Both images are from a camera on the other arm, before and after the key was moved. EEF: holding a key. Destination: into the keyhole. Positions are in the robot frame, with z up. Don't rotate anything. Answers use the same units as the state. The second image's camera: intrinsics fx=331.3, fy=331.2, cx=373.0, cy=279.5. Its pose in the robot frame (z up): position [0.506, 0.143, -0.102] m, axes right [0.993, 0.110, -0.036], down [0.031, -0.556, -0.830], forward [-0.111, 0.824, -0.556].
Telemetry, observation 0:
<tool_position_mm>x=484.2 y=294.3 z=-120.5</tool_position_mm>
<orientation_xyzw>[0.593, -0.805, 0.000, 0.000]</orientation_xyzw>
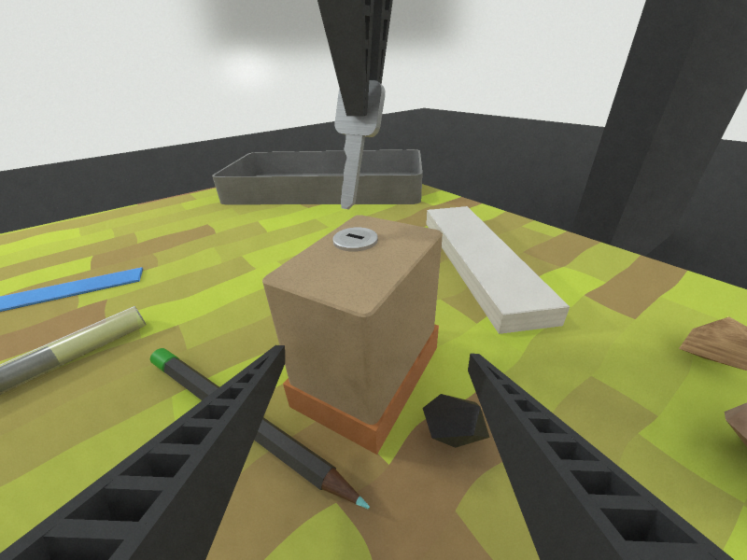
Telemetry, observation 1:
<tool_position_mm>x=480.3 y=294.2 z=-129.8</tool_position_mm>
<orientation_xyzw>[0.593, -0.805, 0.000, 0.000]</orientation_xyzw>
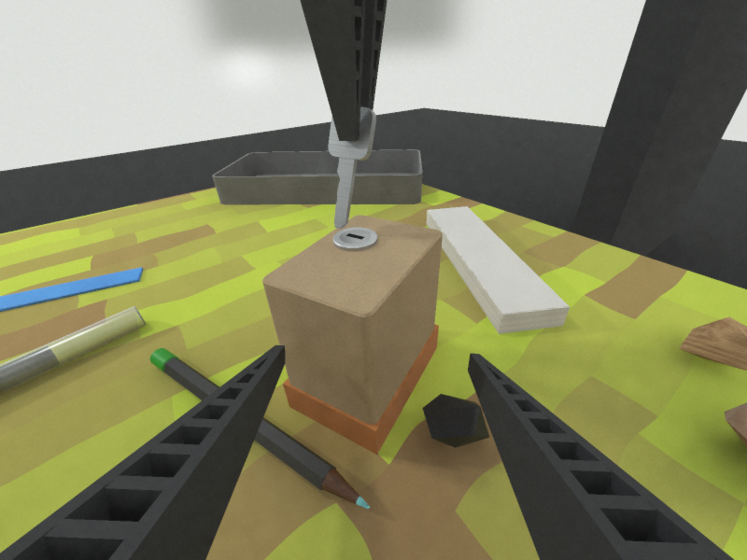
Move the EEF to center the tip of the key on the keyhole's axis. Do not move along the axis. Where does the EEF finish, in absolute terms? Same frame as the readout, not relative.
x=488.5 y=290.5 z=-129.8
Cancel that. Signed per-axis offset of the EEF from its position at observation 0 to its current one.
x=-3.9 y=-0.1 z=-9.3
